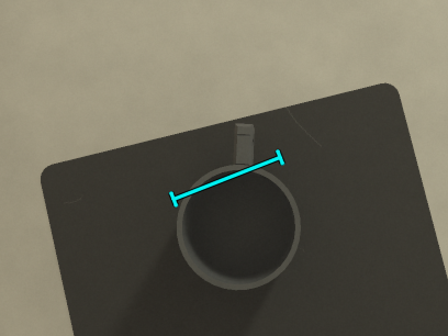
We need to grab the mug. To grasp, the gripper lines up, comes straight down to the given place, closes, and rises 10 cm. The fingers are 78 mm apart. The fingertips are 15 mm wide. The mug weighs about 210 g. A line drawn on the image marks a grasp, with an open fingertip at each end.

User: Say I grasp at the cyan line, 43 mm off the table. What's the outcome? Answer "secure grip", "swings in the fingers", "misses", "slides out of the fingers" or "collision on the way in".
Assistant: secure grip
